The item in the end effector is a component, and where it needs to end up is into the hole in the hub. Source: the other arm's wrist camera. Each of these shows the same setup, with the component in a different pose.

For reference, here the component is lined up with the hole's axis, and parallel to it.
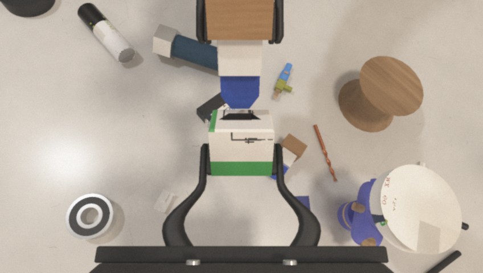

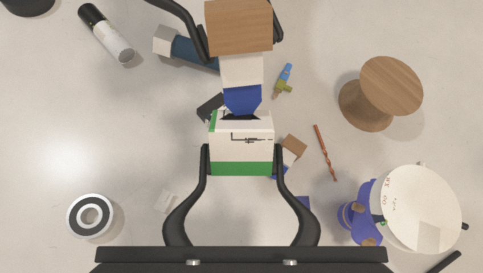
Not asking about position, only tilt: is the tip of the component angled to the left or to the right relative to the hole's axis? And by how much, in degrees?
4 deg right
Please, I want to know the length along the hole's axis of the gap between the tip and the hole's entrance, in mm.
0.7

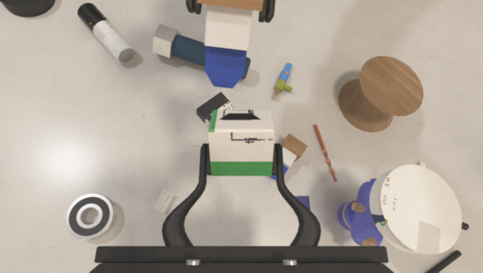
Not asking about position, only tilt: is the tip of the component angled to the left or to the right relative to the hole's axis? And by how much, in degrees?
7 deg left
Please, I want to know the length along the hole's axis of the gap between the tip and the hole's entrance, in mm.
13.2

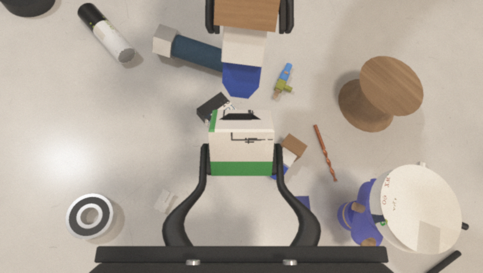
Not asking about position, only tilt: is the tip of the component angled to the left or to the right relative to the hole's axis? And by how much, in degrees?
6 deg left
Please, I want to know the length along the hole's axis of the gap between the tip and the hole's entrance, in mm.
7.0

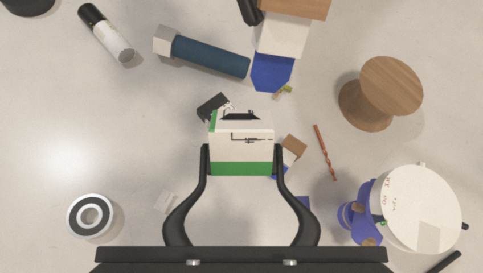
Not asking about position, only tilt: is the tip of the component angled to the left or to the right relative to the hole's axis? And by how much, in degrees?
11 deg left
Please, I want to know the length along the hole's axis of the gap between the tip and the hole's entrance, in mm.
13.1

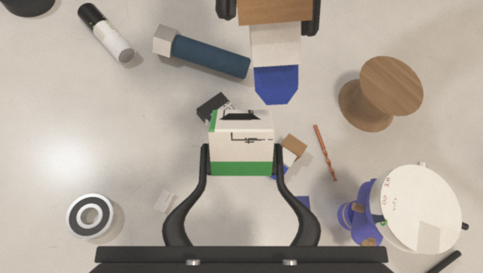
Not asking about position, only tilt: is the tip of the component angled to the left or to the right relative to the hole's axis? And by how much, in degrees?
5 deg right
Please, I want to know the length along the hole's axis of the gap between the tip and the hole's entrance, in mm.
10.8

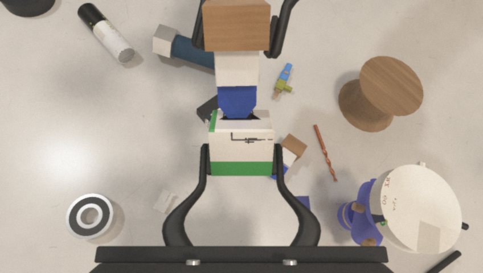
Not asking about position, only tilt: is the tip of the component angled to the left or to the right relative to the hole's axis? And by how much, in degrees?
0 deg
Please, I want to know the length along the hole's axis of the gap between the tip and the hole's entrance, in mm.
0.8

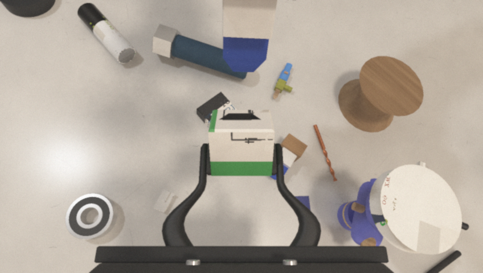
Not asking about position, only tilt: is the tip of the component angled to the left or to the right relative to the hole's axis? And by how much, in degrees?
3 deg left
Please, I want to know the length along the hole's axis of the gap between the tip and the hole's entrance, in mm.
21.7
